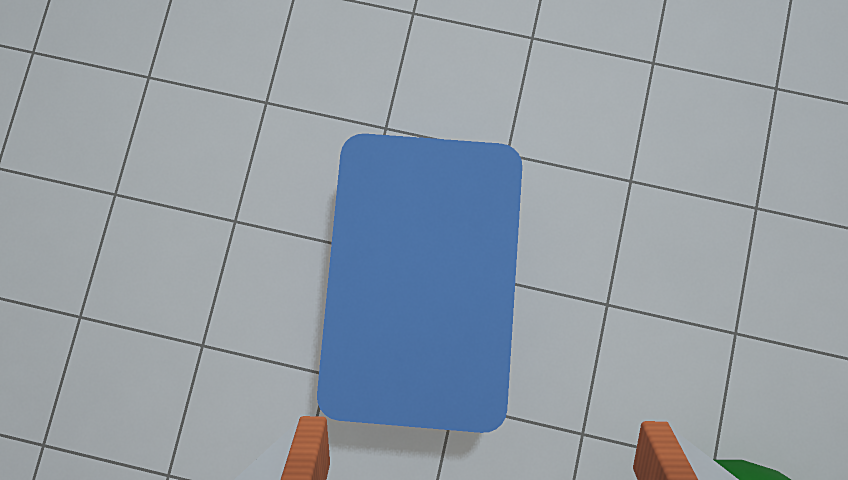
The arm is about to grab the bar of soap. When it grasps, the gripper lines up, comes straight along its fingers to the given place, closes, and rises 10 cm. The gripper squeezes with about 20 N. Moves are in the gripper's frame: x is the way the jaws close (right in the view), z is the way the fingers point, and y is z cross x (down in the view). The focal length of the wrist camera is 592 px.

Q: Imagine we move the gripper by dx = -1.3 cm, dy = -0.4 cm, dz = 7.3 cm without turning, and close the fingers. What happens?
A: It's held firmly, and lifts cleanly.
